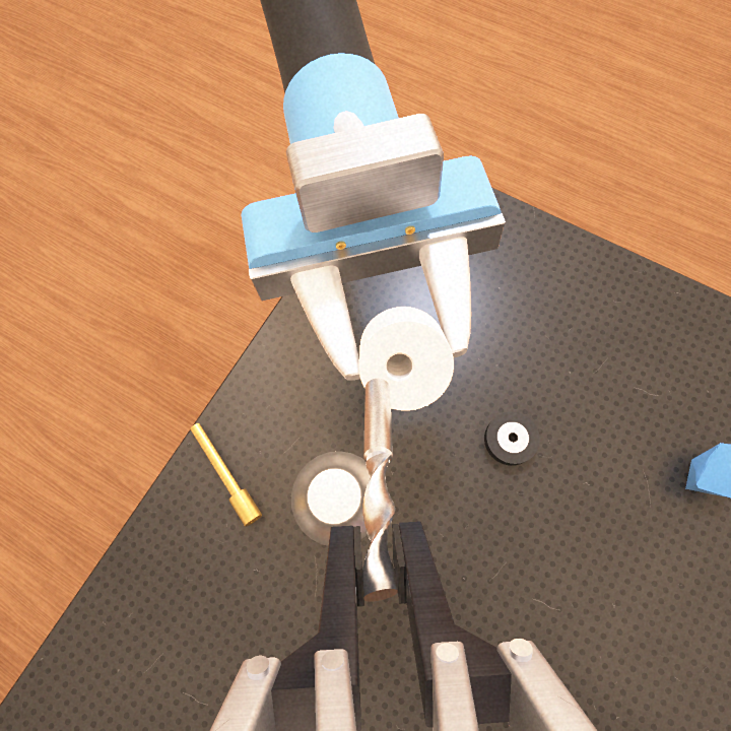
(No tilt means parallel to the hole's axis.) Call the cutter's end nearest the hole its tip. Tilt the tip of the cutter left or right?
Left
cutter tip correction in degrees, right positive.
-2
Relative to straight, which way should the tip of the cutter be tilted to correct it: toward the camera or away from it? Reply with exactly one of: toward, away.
away
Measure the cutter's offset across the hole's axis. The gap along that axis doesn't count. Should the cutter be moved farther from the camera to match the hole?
No
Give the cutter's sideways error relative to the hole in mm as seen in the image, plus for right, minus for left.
-10 mm
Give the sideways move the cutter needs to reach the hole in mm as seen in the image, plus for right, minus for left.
+10 mm
